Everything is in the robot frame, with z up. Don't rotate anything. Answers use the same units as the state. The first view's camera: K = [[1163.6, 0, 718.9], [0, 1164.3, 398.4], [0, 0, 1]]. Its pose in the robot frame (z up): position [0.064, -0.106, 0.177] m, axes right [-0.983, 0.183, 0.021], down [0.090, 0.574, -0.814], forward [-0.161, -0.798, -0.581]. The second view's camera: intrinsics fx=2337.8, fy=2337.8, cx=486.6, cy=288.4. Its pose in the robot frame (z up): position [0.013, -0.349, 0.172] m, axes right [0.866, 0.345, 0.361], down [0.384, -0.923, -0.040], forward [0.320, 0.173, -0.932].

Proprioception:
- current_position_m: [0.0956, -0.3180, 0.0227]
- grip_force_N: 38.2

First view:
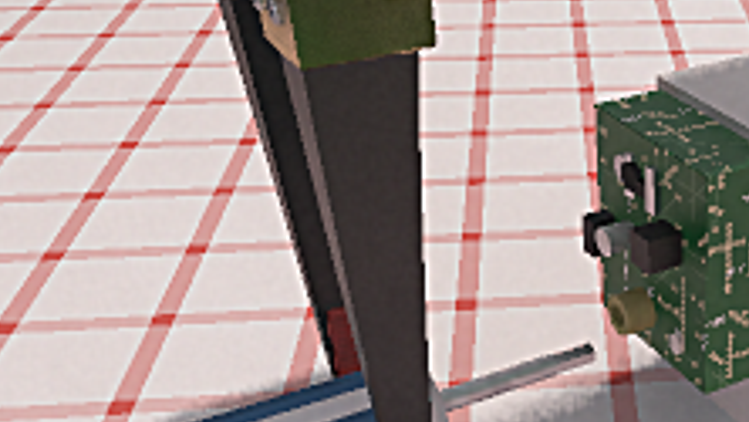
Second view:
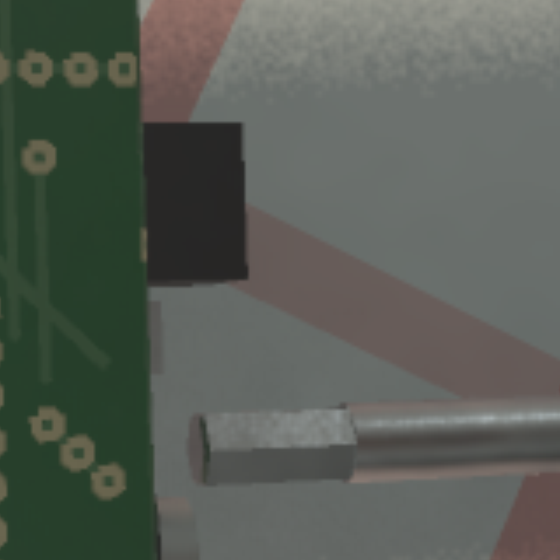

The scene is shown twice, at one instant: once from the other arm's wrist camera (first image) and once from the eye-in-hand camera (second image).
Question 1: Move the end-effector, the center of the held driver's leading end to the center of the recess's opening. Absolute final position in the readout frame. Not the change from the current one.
[0.0887, -0.3204, 0.0306]
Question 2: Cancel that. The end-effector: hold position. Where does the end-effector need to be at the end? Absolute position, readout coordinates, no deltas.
[0.0956, -0.3180, 0.0227]
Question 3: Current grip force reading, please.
38.2 N
